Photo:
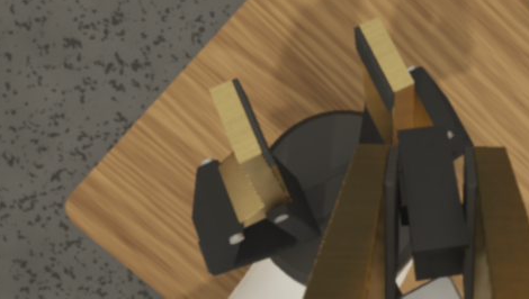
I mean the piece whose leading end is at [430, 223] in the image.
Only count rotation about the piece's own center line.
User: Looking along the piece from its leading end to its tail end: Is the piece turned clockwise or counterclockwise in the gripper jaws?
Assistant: clockwise

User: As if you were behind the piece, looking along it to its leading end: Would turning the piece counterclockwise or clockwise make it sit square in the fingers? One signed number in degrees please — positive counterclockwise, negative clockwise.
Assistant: -9.4

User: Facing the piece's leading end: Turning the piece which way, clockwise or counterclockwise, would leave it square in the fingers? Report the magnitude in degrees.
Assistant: counterclockwise, 9.4°
